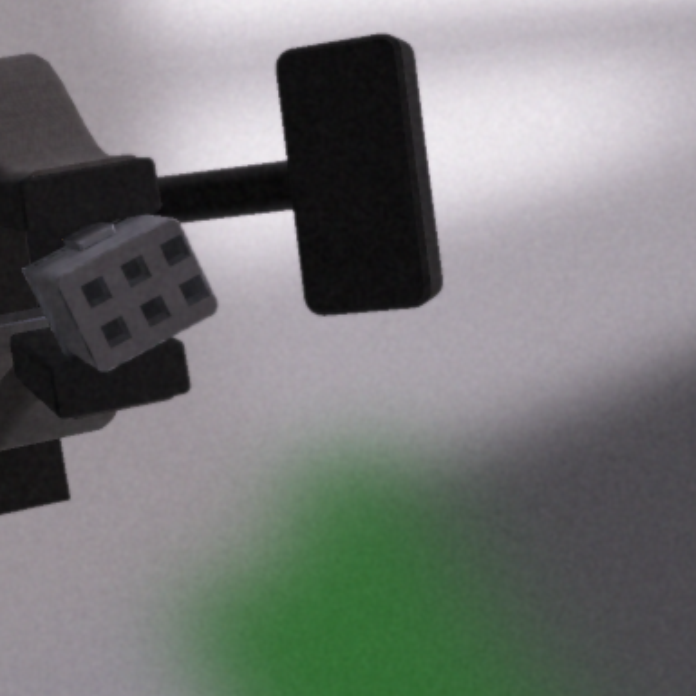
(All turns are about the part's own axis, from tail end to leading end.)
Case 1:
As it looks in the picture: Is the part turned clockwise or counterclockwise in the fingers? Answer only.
counterclockwise
